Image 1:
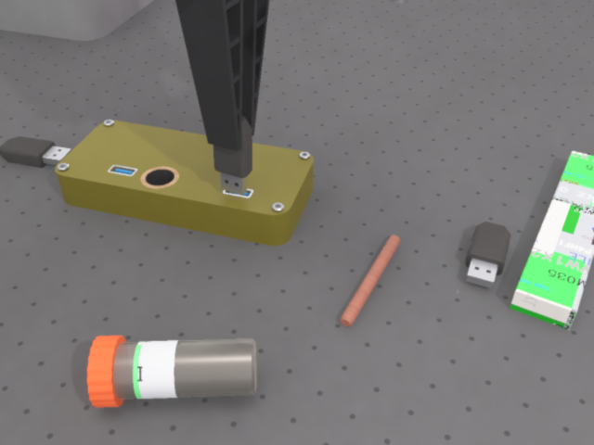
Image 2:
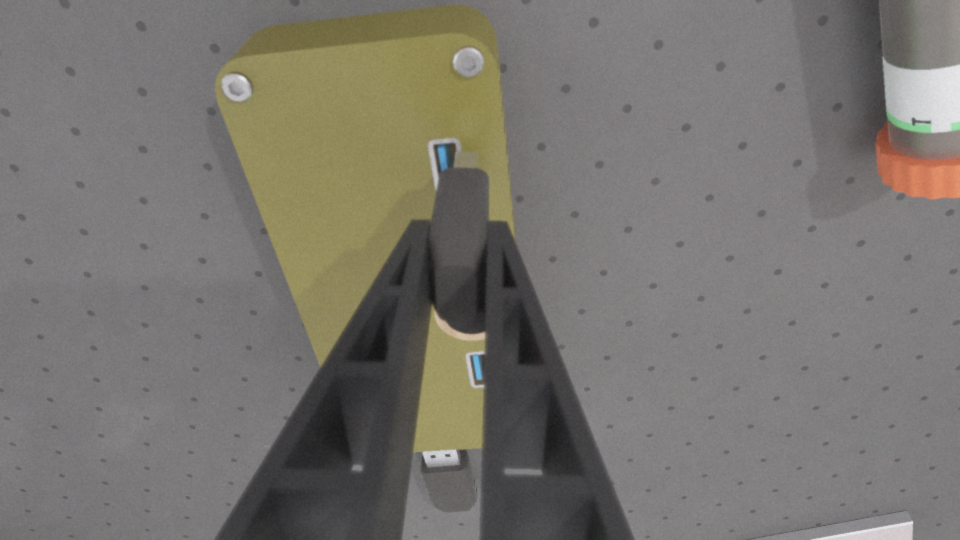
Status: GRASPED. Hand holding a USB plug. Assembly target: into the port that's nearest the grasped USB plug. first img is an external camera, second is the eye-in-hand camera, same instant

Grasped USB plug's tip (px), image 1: (234, 190)
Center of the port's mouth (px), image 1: (238, 191)
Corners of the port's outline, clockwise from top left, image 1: (228, 186), (251, 191), (248, 196), (224, 192)
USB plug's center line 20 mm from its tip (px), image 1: (232, 155)
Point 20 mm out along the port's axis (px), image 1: (235, 157)
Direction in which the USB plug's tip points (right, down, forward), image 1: [-0.04, 0.77, 0.64]
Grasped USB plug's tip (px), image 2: (466, 177)
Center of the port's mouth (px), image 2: (448, 169)
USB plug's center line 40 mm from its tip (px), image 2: (456, 294)
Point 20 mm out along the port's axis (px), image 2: (443, 219)
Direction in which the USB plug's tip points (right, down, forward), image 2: [0.02, -0.59, 0.81]
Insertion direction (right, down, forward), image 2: [0.01, -0.61, 0.79]
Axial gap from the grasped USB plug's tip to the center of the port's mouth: 3.8 mm
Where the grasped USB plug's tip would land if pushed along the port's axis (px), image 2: (467, 168)
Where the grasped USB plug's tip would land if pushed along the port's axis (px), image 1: (234, 196)
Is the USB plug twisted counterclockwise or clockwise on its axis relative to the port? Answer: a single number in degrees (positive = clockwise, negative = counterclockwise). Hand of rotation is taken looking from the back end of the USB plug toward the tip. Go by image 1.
6.6
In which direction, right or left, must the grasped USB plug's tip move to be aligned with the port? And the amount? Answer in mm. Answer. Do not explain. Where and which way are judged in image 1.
Right, 1.9 mm
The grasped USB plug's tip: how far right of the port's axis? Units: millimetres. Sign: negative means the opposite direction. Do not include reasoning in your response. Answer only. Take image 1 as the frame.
-1.9
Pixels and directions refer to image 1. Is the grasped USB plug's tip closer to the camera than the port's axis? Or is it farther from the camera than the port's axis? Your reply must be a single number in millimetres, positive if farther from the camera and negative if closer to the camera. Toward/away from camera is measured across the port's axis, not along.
-3.7
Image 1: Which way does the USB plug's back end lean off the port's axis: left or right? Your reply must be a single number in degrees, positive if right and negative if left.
2.1
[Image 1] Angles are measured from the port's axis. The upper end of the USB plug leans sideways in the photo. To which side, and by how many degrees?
Right, 2.1°
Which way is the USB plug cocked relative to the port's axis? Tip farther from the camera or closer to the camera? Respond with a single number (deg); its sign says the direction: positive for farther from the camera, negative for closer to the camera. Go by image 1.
0.0
